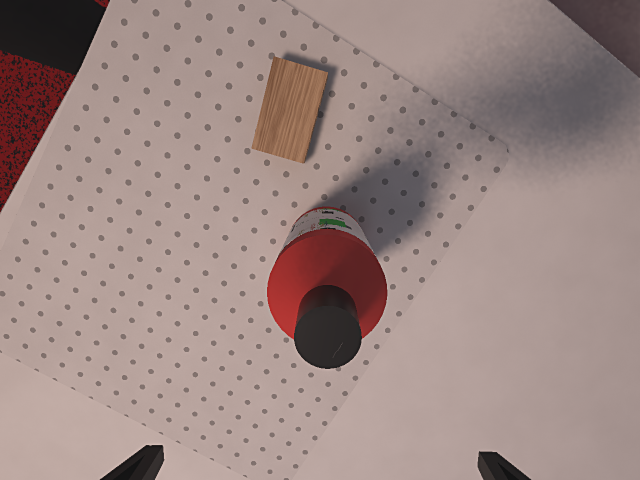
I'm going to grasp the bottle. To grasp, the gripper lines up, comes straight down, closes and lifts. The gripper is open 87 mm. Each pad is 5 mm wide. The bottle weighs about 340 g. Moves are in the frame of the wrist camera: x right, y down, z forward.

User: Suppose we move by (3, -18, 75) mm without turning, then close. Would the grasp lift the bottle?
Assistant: Yes

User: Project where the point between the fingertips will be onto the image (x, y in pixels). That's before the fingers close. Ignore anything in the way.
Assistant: (327, 329)
